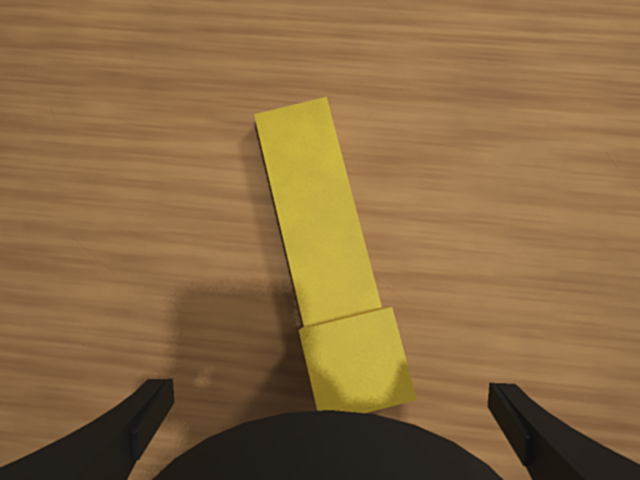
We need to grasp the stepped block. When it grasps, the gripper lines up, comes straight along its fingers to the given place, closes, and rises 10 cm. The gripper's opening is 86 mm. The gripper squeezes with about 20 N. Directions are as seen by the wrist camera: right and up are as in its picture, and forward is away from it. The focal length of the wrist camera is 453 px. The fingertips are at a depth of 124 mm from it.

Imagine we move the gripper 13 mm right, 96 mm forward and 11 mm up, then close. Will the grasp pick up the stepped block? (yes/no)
no
